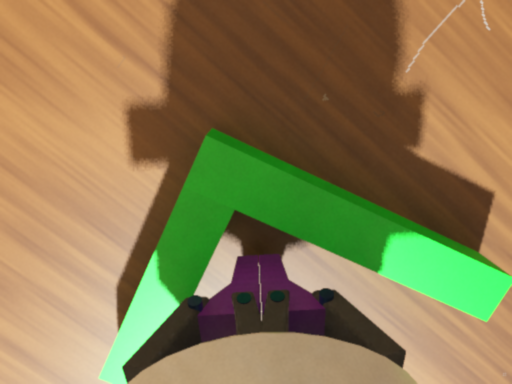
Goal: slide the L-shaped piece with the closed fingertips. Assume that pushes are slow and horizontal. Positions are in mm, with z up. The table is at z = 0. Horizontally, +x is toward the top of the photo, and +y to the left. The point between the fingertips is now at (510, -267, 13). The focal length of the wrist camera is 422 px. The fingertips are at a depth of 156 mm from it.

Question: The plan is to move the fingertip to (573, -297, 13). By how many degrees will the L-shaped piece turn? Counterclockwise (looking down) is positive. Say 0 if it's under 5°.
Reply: 0

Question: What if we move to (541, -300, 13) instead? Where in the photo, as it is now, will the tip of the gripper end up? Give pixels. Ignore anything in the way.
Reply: (353, 195)
